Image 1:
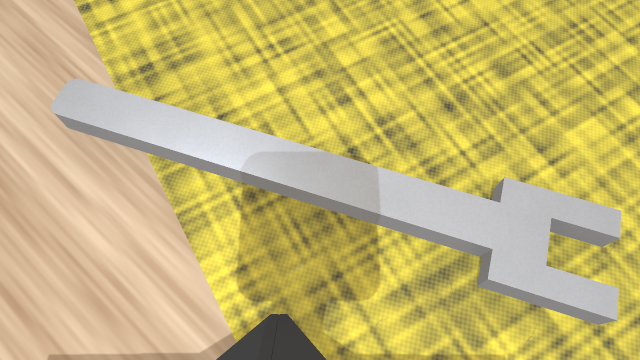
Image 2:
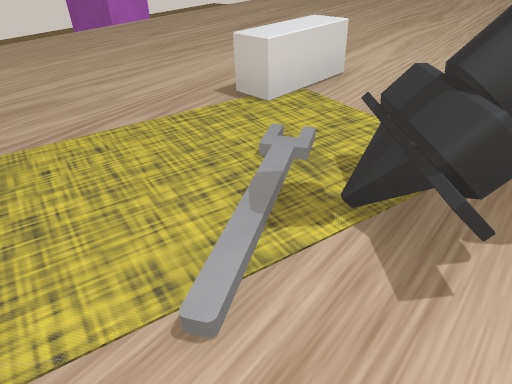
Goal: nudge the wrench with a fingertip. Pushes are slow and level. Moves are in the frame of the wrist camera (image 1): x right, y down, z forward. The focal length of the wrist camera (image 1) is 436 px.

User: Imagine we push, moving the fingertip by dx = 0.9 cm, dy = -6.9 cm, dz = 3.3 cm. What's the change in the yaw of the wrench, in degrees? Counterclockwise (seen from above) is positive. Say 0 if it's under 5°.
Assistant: -22

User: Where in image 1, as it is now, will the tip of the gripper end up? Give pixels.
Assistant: [313, 107]
